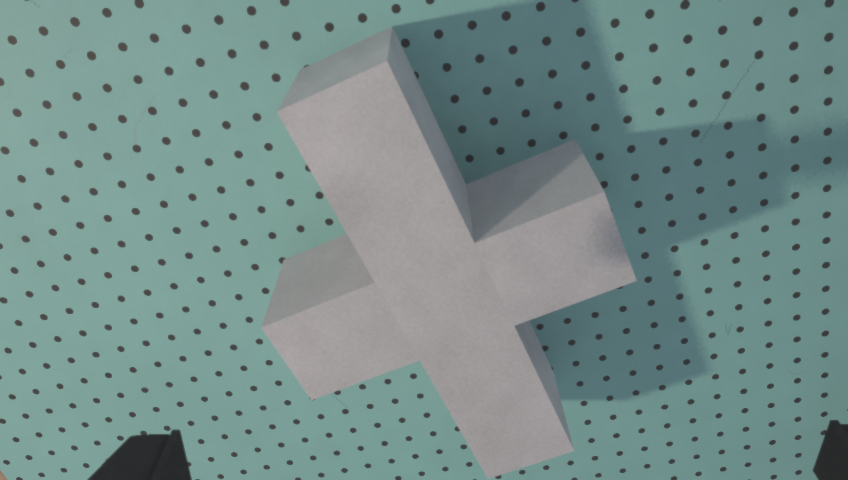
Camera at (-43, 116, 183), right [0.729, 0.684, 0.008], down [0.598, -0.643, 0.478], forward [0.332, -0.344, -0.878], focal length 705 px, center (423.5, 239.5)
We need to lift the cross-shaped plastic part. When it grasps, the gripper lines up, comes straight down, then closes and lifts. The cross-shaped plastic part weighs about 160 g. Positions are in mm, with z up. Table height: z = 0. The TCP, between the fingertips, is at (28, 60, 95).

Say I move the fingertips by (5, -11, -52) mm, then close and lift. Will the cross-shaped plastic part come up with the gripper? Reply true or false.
false

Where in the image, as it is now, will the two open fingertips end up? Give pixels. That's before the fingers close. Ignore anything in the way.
(241, 329) and (685, 322)

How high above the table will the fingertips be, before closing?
43 mm
